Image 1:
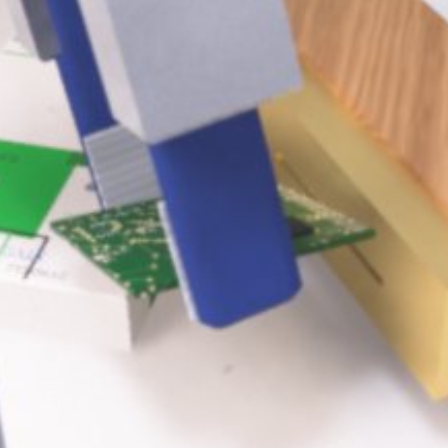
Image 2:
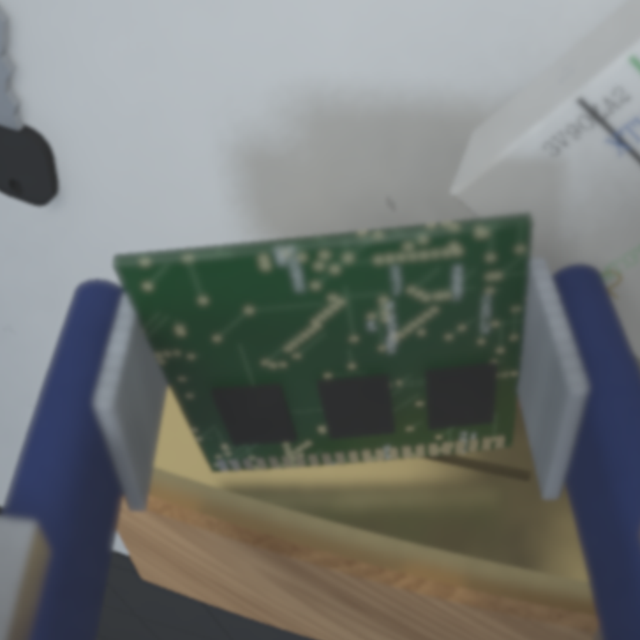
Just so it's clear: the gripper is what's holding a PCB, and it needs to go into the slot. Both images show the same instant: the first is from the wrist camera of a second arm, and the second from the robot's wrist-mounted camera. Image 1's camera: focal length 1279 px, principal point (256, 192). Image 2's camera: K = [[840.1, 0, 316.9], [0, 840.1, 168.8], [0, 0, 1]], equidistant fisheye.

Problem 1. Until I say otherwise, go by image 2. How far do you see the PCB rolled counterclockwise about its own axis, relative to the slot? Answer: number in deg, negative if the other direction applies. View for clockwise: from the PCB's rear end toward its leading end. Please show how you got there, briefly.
Across its leading end, its midline runs from (214, 468) to (508, 443)
Matched to the slot, that would run from (226, 424) to (506, 491)
So it's rolled about 21° counterclockwise
Final answer: 21
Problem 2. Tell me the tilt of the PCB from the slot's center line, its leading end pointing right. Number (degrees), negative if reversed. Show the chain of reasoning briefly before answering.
Leading end at (360, 458)
30 mm back along its center line: (338, 346)
If it were straight, that would be at (352, 326)
The difference has a component of 14.5 px left
At about 7.98 px/mm, that's 14.5 / 7.98 = 1.8 mm
Its rear end leans asin(1.8 / 30) = 3° that way, so its leading end points right
Final answer: 3
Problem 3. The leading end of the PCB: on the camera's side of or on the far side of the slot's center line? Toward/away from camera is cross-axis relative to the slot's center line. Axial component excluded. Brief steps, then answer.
Image 2: leading end at (360, 458), slot at (387, 444)
Image 1: leading end at (315, 203), slot at (326, 215)
Let g be the gap along the axis, d the offset away from image 2's camera, and s the offset to the right in image 2
s ≈ -4.3 mm
In image 2 it looks -2.2 mm out along the axis: 0.57 g + 0.82 d + 0.02 s = -2.2
In image 1 it looks 1.5 mm out along the axis: 0.93 g + 0.16 d + 0.34 s = 1.5
Solving: g = 4.1 mm, d = -5.4 mm
Final answer: camera's side
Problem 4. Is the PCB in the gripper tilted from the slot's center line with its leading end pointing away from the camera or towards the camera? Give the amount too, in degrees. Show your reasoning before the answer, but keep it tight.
If it were straight, the PCB would be seen about 34° from end-on
It's seen about 29° from end-on
Its rear end leans 34 - 29 = 5° towards the camera, so its leading end points away from the camera
Final answer: away, 5 degrees
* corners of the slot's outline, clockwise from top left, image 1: (277, 151), (382, 280), (382, 287), (277, 159)
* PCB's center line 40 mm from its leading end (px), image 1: (135, 246)
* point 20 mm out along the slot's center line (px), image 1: (241, 243)
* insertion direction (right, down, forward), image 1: [0.90, -0.28, 0.33]
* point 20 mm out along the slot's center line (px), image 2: (386, 365)
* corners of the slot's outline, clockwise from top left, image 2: (257, 405), (531, 471), (529, 481), (252, 414)
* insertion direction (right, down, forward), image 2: [0.07, 0.80, 0.59]
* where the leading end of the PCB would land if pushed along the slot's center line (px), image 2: (361, 473)
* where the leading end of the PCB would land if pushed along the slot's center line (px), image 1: (332, 197)
